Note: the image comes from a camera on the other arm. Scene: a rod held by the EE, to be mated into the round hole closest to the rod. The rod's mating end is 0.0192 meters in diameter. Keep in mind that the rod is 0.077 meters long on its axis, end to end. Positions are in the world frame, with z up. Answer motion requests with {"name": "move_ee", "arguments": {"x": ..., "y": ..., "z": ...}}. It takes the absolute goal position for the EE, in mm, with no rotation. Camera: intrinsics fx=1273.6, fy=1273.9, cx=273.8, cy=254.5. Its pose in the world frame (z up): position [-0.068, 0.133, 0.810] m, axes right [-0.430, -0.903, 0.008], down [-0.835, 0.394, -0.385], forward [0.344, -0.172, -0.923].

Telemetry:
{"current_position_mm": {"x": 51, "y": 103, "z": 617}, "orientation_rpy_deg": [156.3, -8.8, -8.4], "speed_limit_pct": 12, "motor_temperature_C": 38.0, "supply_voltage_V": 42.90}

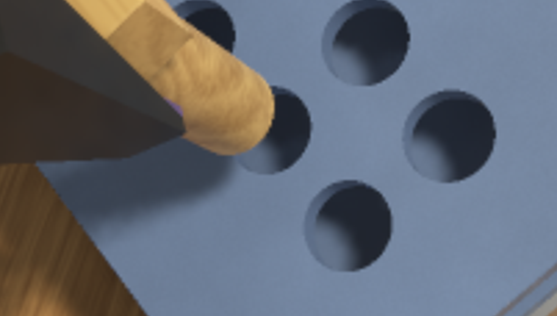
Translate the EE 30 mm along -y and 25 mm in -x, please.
{"name": "move_ee", "arguments": {"x": 26, "y": 73, "z": 617}}
